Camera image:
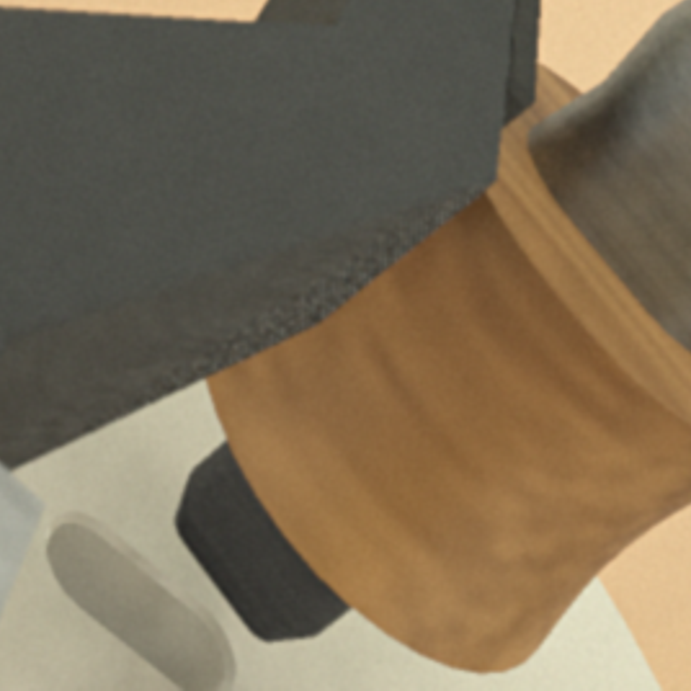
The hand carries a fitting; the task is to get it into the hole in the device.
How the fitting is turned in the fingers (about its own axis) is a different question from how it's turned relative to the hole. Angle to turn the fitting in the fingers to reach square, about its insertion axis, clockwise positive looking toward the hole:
-23°
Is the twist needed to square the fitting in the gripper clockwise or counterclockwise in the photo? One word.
counterclockwise
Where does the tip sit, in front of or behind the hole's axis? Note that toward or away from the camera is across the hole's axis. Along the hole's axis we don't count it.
Behind
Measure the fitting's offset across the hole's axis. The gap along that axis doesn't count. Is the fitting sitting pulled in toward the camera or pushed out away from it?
Pushed out away from the camera, 3.4 mm.
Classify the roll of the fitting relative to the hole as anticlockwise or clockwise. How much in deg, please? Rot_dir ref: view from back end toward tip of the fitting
23° clockwise
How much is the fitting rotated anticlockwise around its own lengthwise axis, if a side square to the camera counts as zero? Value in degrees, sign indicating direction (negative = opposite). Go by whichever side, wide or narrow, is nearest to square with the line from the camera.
1
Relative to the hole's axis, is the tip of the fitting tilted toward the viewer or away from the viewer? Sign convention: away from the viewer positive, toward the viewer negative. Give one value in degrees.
0
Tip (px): (227, 574)
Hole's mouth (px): (142, 605)
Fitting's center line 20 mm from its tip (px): (497, 349)
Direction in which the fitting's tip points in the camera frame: [-0.69, 0.66, 0.30]
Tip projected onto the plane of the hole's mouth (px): (190, 604)
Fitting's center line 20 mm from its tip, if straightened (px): (497, 349)
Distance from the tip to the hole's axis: 3.7 mm
